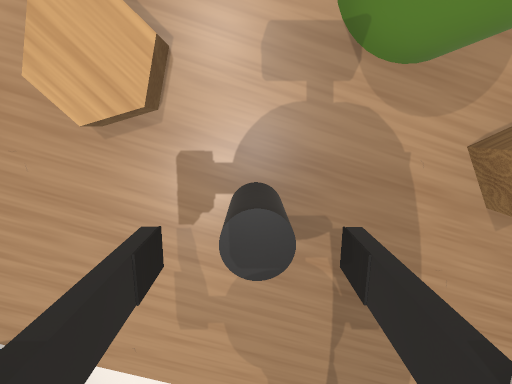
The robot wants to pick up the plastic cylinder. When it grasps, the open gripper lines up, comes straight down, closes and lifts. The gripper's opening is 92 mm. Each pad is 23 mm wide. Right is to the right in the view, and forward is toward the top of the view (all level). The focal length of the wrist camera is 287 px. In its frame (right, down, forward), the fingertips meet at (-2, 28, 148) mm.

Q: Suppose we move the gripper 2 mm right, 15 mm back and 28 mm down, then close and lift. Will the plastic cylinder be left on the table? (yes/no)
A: yes

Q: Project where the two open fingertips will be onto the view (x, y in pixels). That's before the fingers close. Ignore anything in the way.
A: (182, 251) and (330, 251)
